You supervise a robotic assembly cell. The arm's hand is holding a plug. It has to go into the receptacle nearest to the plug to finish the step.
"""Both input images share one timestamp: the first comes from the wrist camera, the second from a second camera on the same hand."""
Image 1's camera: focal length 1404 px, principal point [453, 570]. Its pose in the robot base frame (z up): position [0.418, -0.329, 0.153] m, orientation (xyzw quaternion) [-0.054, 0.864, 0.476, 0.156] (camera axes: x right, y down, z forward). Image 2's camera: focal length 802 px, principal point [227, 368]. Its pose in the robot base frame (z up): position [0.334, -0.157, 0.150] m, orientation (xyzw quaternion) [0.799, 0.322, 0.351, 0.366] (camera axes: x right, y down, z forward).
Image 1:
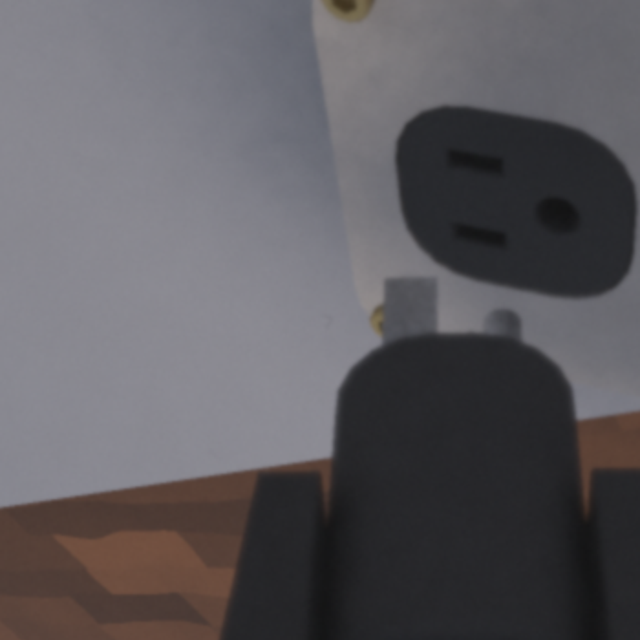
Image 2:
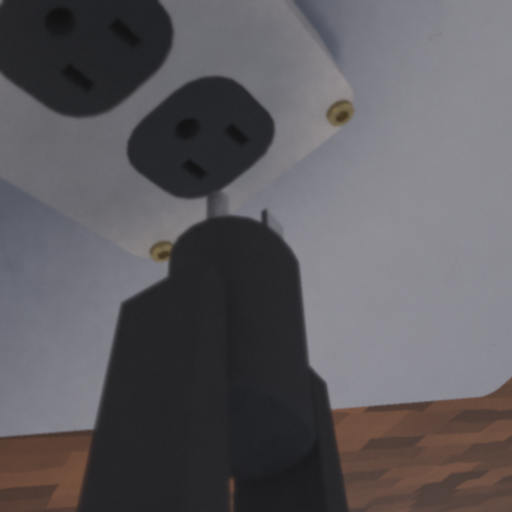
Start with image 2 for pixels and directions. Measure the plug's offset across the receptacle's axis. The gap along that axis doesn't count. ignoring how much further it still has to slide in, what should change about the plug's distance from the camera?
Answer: make it closer
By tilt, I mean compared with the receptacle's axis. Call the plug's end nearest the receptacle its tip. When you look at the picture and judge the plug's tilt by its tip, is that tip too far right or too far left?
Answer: The tip is too far right.
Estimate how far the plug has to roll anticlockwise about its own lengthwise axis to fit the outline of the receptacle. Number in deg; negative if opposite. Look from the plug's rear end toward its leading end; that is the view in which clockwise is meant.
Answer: +1.3
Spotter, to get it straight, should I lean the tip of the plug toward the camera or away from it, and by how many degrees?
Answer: Toward the camera, 16.0°
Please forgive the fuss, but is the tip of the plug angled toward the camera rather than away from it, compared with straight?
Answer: No
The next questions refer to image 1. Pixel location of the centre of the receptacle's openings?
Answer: [514, 208]
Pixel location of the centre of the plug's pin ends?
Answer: [454, 322]
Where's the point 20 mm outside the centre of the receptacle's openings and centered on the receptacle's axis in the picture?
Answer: [466, 316]
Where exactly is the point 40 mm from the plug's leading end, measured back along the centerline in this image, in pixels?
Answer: [456, 564]
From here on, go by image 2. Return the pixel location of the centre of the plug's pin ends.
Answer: [234, 216]
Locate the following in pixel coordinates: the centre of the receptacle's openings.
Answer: [203, 142]
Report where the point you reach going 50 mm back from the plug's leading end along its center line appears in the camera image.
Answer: [237, 398]
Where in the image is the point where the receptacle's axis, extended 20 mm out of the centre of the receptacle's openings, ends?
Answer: [232, 205]
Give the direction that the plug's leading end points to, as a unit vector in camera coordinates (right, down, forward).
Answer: [-0.01, -0.75, 0.66]
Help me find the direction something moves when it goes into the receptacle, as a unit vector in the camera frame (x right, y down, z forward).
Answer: [-0.33, -0.81, 0.49]
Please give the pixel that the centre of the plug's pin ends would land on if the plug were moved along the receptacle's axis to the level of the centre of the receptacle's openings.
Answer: [202, 146]
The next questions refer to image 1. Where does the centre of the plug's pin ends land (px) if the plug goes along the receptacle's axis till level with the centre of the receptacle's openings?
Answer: [508, 201]
